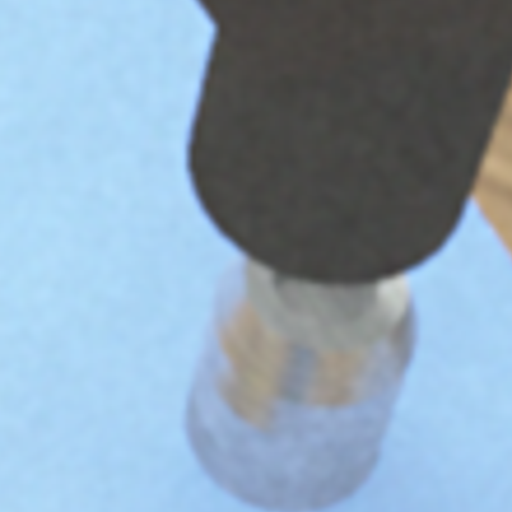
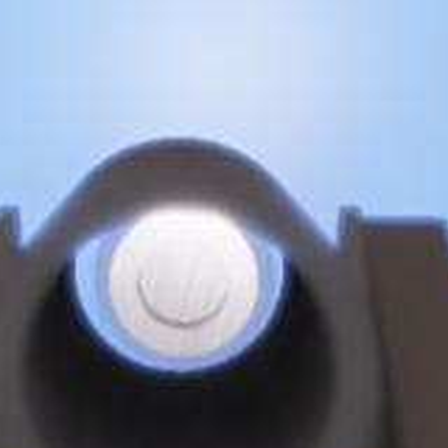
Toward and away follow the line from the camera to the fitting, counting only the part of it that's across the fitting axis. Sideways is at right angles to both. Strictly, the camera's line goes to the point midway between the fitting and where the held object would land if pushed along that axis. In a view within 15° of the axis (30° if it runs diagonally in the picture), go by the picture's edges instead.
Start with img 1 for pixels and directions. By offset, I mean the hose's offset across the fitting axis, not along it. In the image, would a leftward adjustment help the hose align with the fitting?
No

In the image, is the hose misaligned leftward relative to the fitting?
Yes

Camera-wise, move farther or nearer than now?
Nearer

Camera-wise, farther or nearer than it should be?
Farther
